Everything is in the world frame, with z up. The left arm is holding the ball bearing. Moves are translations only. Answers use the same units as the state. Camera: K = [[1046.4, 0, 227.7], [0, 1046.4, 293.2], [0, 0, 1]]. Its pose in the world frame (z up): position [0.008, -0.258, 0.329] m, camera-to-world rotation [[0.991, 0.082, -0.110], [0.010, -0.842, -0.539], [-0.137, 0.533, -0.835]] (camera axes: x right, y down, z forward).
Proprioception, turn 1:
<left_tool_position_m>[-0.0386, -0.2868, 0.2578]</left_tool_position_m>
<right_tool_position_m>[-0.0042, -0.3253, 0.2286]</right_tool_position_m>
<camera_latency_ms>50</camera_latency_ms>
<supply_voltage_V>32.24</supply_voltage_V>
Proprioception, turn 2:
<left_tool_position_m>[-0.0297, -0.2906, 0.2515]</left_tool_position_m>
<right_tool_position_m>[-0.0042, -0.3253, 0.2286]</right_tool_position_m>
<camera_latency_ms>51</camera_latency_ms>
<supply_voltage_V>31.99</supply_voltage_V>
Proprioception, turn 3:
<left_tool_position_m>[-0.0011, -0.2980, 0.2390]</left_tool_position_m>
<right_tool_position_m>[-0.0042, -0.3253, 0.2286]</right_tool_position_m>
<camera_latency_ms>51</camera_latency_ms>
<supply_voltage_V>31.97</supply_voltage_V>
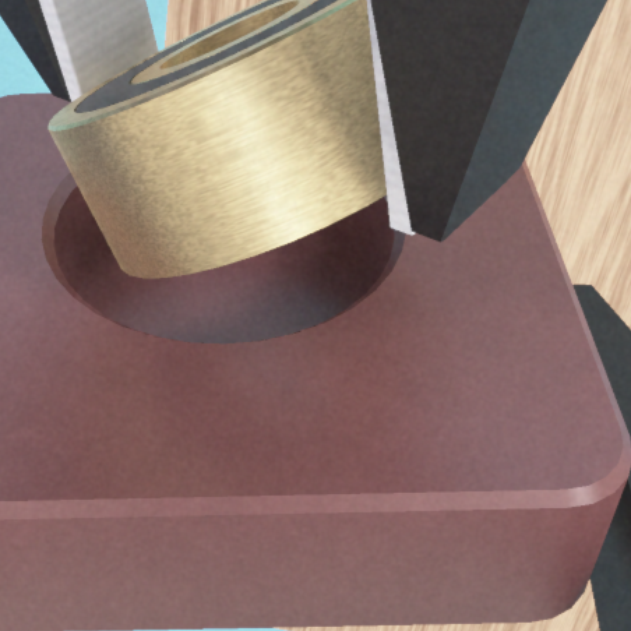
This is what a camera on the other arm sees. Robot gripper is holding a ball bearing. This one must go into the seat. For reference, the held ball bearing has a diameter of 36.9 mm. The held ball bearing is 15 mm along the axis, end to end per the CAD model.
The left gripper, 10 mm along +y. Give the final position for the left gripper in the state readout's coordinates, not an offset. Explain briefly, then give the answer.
Now at [-0.0011, -0.2980, 0.2390]
Move by [0.0000, 0.0100, 0.0000]
x: -0.0011 + 0.0000 = -0.0011
y: -0.2980 + 0.0100 = -0.2880
z: 0.2390 + 0.0000 = 0.2390
Answer: [-0.0011, -0.2880, 0.2390]
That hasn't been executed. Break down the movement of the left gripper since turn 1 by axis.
[0.0375, -0.0112, -0.0188]
